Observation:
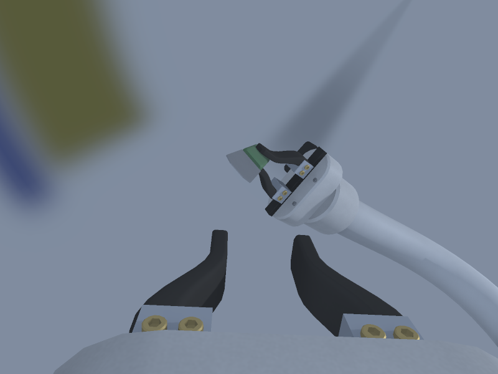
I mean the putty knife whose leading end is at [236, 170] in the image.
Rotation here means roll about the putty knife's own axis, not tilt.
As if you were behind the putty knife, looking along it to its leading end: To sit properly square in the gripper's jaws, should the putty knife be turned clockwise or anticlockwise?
clockwise
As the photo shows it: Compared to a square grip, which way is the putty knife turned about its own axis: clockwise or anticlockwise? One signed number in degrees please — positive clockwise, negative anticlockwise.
9
